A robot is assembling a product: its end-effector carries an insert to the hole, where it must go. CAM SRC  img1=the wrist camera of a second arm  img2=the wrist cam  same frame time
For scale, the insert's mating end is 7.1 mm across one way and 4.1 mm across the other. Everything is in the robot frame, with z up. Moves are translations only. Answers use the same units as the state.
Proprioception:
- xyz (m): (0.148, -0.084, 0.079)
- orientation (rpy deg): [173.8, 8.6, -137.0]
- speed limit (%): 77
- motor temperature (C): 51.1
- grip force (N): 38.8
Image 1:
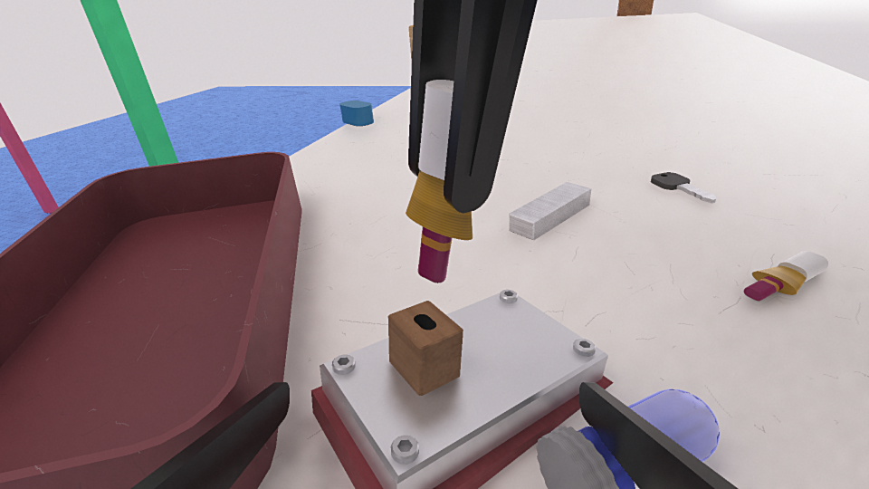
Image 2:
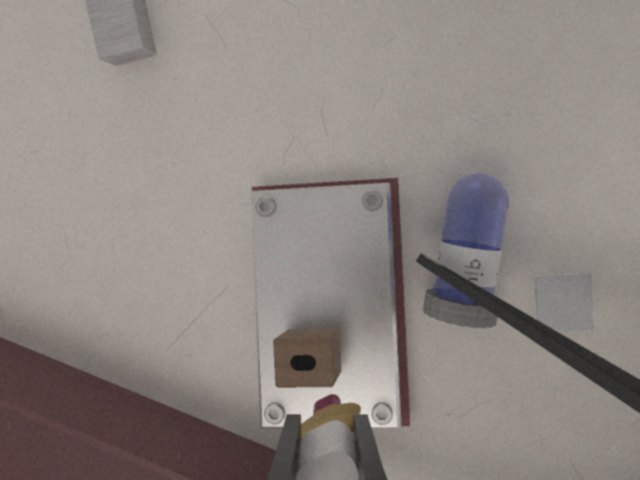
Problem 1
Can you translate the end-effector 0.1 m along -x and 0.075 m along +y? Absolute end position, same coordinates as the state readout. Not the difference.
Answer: (0.048, -0.009, 0.079)
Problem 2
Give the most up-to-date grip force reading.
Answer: 38.8 N
